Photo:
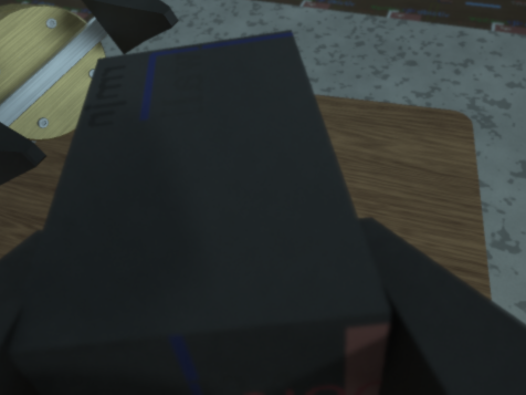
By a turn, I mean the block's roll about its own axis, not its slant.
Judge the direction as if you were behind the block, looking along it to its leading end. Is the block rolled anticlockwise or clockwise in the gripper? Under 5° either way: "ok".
Anticlockwise
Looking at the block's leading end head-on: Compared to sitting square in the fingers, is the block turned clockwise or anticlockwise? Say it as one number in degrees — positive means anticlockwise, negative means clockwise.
-7
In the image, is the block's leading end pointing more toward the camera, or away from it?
Away
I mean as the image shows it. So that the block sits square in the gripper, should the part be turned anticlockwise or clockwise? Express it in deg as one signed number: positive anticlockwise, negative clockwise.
-7
